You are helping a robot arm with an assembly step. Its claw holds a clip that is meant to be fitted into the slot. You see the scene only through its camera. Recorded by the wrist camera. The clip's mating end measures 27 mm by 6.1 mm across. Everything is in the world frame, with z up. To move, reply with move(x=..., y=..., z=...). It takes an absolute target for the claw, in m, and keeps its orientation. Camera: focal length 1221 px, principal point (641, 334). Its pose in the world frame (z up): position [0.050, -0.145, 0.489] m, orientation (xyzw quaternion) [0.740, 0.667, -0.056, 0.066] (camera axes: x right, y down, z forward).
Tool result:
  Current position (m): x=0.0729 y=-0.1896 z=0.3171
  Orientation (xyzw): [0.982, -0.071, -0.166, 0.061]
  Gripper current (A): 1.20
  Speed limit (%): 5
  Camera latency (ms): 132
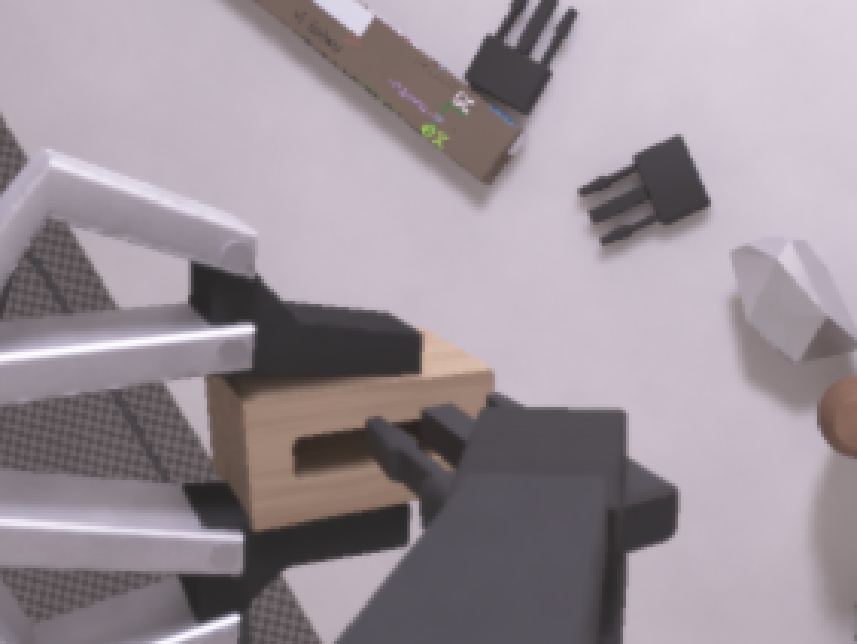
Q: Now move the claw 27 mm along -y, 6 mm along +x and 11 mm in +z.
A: move(x=0.0789, y=-0.2166, z=0.3281)

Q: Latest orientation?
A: [0.982, -0.071, -0.166, 0.061]

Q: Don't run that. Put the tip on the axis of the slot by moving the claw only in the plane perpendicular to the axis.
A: move(x=0.0782, y=-0.1962, z=0.3206)
